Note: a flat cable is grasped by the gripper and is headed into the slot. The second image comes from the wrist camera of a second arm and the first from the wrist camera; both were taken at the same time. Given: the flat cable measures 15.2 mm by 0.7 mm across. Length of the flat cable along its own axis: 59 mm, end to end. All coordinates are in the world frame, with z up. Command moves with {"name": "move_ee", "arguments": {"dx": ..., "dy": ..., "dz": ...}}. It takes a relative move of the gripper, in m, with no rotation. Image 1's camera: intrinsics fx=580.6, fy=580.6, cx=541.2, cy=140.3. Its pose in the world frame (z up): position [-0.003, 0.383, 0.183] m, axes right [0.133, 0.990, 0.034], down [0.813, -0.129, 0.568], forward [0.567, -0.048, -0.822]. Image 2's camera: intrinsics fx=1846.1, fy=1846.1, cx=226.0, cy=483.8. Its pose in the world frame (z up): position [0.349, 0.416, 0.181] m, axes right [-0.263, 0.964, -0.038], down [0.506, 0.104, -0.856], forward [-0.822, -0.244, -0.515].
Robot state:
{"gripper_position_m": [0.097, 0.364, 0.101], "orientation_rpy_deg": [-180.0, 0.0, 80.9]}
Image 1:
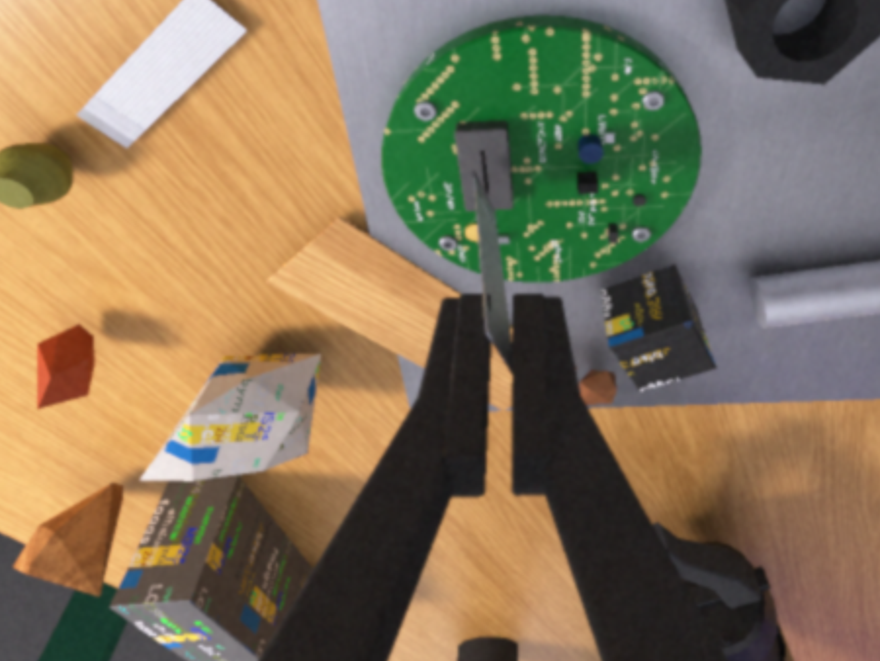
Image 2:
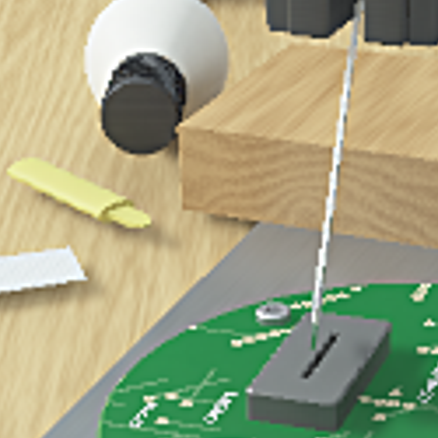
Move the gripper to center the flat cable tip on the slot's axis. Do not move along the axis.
{"name": "move_ee", "arguments": {"dx": -0.002, "dy": 0.001, "dz": 0.000}}
